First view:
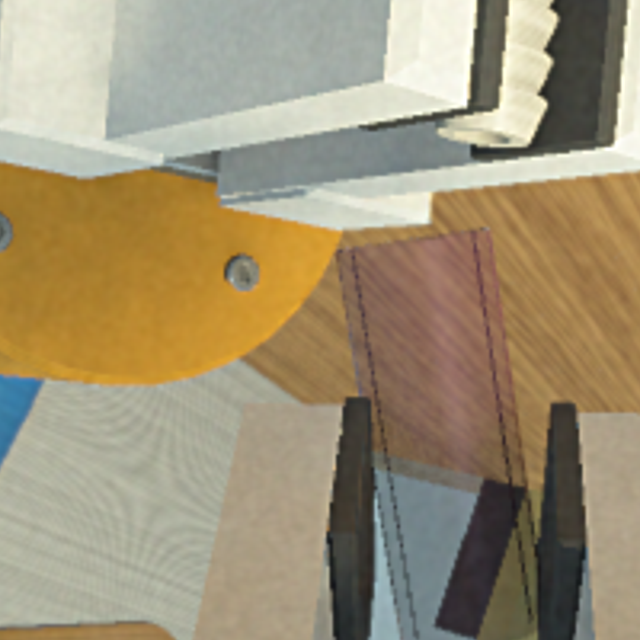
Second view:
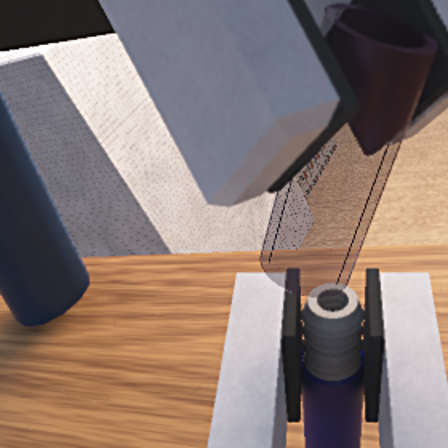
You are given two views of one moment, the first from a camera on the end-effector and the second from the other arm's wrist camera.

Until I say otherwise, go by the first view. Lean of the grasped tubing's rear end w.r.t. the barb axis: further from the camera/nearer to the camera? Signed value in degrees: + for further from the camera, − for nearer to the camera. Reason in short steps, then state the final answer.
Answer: If it were straight, the grasped tubing would be seen about 85° from end-on
It's seen about 90° from end-on
Its rear end leans 90 - 85 = 5° further from the camera, so its leading end points nearer to the camera
=> 5
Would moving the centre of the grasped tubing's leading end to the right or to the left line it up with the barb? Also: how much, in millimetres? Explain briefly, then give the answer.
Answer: Leading end at (412,238), barb at (482,137)
Gap along the axis ≈ 9.5 mm
Pushed straight on, it lands at (425,128)
Its miss has a component of 57.5 px to the left
Scale that way ≈ 11.53 px/mm
Offset = 57.5 / 11.53 = 5.0 mm
=> Right, 5.0 mm
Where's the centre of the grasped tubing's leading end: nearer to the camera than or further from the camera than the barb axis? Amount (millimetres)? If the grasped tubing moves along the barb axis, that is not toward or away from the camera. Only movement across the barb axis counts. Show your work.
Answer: The first view: leading end at (412,238), barb at (482,137)
The second view: leading end at (304,268), barb at (332,300)
Let g be the gap along the axis, d the offset away from the first view's camera, and s the offset to the right in the first view
s ≈ -5.0 mm
In the first view it looks 9.2 mm out along the axis: 0.98 g + 0.17 d = 9.2
In the second view it looks 4.7 mm out along the axis: 0.7 g - 0.55 d + 0.45 s = 4.7
Solving: g = 9.5 mm, d = -0.6 mm
=> Nearer, 0.6 mm
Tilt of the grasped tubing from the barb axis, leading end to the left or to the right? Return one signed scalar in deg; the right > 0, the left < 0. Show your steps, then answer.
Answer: Leading end at (412,238)
30 mm back along its center line: (464,568)
If it were straight, that would be at (371,577)
The difference has a component of 91.7 px to the right
At about 11.14 px/mm, that's 91.7 / 11.14 = 8.2 mm
Its rear end leans asin(8.2 / 30) = 16° that way, so its leading end points to the left
=> -16
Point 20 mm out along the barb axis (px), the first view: (454,365)
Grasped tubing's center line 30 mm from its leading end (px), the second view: (366,74)
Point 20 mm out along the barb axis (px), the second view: (332,199)
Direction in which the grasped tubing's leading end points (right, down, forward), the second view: [-0.28, 0.74, 0.62]
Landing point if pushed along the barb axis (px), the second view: (306,312)
